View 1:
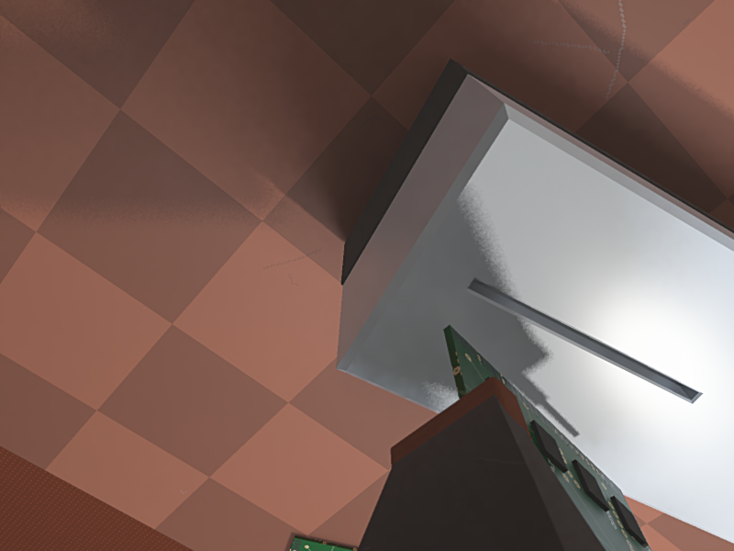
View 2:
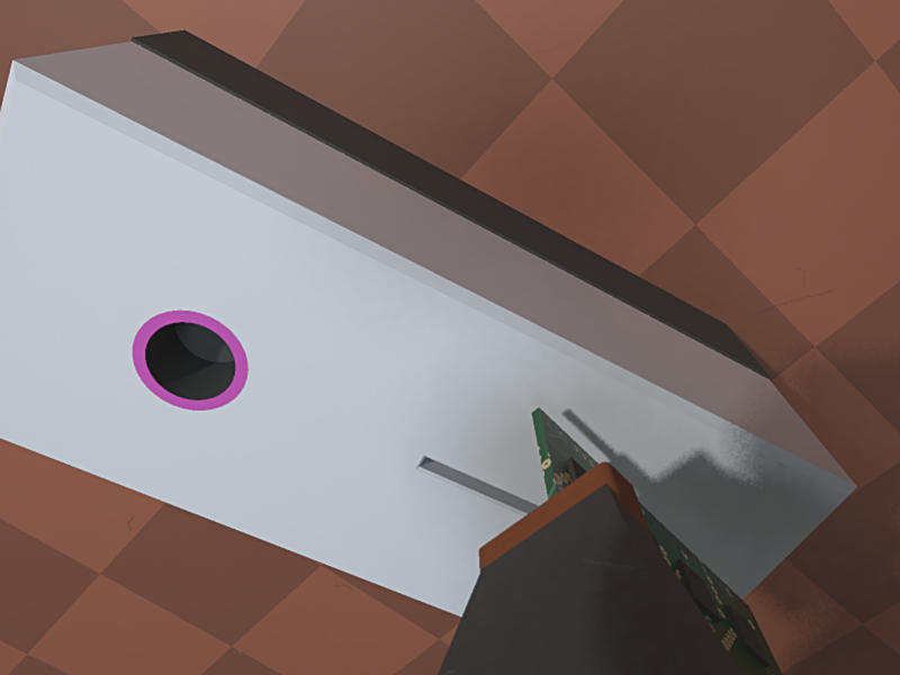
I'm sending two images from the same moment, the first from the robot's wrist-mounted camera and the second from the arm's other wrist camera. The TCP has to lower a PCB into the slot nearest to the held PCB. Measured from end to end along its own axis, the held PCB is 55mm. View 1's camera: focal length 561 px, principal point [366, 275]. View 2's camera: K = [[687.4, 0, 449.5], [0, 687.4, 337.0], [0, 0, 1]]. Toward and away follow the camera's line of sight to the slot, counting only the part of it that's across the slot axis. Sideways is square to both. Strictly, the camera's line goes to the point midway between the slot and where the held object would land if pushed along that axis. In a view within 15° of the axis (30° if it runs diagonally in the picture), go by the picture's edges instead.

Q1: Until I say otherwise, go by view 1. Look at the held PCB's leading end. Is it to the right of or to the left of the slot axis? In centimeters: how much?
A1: left, 1.65 cm
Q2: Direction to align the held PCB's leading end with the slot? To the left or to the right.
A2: right
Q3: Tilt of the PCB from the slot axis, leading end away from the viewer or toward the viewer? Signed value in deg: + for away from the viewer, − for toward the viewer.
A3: 0
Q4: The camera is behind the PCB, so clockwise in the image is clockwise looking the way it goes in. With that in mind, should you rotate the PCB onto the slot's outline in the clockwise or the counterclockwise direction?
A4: Rotate it in the counterclockwise direction.
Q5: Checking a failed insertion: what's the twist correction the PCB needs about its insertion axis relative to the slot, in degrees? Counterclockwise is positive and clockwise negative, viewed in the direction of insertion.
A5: 18°
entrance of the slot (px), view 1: [589, 344]
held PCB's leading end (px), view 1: [538, 415]
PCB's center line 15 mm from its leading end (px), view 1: [560, 468]
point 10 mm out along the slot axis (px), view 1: [607, 371]
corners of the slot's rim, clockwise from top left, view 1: [475, 279], [700, 393], [692, 401], [468, 289]
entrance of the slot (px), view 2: [563, 525]
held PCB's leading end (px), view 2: [648, 516]
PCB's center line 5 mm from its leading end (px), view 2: [656, 536]
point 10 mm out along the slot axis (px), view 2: [571, 562]
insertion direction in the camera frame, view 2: [0.00, -0.45, 0.89]
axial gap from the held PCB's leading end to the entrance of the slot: 1.04 cm
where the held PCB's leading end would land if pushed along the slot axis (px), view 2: [634, 479]
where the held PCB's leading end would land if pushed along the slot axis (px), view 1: [526, 385]
